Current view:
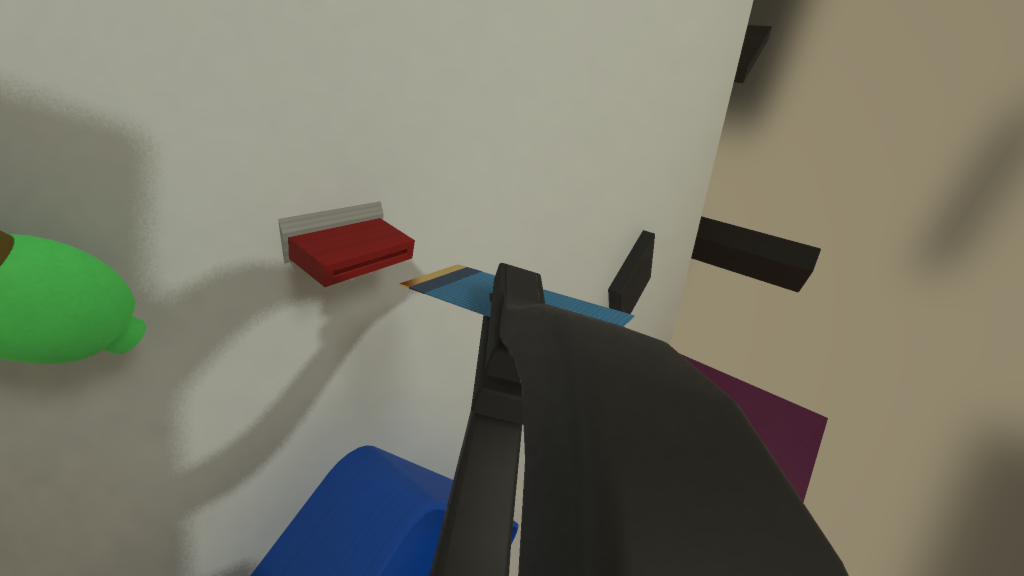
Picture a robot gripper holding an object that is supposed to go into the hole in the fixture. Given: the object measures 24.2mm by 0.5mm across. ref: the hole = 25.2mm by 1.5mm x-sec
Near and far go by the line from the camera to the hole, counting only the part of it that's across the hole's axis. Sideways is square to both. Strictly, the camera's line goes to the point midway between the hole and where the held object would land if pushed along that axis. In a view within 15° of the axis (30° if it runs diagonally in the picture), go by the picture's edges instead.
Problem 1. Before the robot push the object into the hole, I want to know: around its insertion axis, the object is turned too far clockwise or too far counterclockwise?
Too far clockwise

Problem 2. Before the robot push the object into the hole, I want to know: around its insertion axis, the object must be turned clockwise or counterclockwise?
Counterclockwise

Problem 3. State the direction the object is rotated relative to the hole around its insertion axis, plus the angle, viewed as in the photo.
clockwise, 2.4°

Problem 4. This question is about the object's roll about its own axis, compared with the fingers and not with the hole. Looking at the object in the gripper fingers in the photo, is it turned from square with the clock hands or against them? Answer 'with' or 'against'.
against

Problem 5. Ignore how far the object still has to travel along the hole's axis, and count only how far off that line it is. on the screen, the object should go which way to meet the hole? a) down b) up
a

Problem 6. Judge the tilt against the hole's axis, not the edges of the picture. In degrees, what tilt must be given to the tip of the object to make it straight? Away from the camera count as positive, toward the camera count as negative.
-10.8°

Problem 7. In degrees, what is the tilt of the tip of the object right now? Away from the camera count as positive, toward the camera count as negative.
+10.8°

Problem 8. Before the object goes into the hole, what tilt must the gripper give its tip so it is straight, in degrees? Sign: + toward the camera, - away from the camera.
+10.8°

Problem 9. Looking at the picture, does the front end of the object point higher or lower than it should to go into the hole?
lower

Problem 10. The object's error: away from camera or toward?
Away from the camera.

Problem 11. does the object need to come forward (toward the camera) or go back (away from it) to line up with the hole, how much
forward, 10.6 mm

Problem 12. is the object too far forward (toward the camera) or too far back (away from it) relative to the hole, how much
too far back, 10.6 mm
